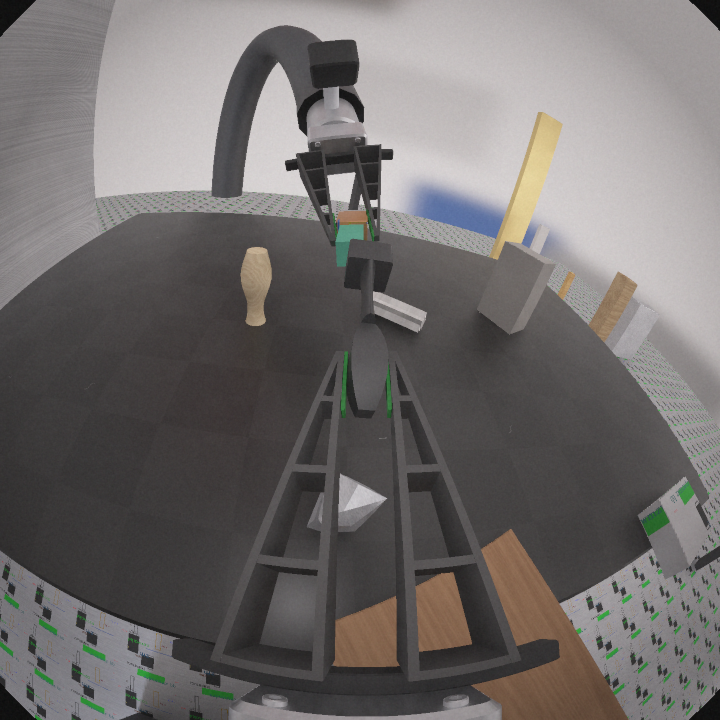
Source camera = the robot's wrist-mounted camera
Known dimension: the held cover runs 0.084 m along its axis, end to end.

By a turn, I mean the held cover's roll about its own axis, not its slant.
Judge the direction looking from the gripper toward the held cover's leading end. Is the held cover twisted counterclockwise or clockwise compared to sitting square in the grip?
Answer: Clockwise
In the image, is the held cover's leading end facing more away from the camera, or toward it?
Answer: Away
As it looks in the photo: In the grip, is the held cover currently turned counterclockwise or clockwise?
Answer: Clockwise
